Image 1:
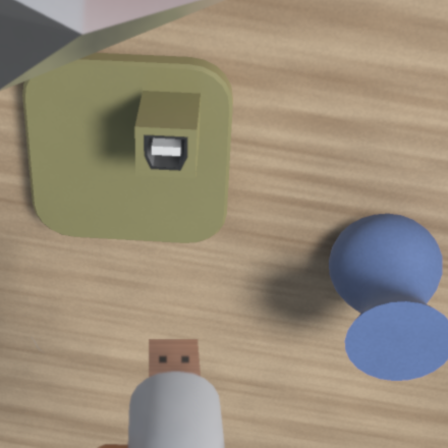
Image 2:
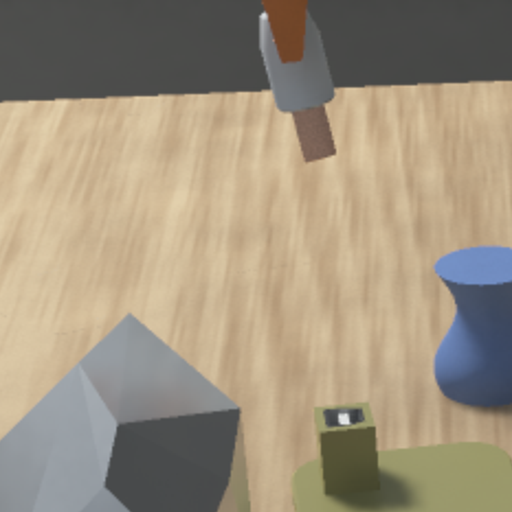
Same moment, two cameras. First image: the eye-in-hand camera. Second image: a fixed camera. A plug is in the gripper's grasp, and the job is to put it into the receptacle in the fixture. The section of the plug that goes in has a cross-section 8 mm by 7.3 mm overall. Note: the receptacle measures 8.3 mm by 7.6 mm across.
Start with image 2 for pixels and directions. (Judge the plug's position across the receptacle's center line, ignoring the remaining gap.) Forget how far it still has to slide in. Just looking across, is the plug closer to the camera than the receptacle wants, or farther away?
farther away
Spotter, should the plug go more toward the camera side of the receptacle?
Yes
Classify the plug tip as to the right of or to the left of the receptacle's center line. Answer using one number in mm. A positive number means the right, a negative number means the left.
-0.5
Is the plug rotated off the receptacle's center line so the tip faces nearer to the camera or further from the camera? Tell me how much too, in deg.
Nearer, 4.9°
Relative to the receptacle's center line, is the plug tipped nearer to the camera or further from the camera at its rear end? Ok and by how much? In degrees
Further, 4.9°
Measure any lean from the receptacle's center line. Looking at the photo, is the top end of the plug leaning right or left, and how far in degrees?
Left, 9.6°
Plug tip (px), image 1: [172, 356]
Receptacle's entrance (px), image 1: [165, 153]
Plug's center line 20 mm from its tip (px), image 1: [176, 441]
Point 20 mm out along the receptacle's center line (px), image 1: [157, 206]
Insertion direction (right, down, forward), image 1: [0.08, -0.53, 0.84]
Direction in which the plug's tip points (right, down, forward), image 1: [-0.02, -0.39, 0.92]
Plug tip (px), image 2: [319, 155]
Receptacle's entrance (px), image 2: [344, 416]
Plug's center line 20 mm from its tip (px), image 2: [297, 67]
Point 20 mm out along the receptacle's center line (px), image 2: [337, 337]
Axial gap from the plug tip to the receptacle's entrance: 61.3 mm
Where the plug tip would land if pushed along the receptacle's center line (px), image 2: [340, 405]
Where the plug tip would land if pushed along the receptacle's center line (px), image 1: [193, 154]
